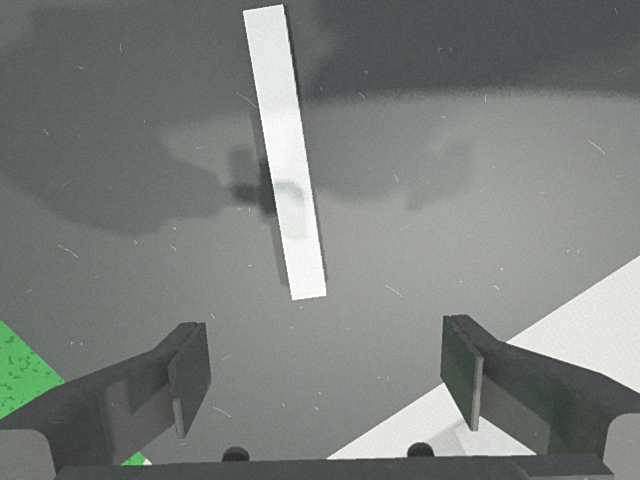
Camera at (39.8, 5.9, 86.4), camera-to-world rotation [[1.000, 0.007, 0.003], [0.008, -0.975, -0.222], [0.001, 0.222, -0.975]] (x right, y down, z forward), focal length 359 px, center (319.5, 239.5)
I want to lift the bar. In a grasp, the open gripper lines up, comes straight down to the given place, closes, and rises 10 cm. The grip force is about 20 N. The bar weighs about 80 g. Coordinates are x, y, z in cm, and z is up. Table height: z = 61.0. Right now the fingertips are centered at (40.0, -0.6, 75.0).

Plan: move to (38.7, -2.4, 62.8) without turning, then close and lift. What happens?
It's held firmly, and lifts cleanly.

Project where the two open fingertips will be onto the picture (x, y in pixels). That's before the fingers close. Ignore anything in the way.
(244, 283) and (361, 280)

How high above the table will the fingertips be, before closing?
1.8 cm

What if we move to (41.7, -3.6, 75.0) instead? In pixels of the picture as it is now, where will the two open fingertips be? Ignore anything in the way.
(260, 427) and (481, 421)

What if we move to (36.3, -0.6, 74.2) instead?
(115, 340) and (333, 334)

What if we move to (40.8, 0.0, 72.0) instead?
(249, 303) and (438, 297)

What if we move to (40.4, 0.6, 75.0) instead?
(218, 322) and (456, 315)

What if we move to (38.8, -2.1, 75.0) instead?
(179, 391) and (404, 385)

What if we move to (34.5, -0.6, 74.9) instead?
(52, 349) and (282, 343)

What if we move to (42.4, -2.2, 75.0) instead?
(278, 394) and (504, 388)

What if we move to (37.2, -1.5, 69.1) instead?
(189, 308) and (346, 303)
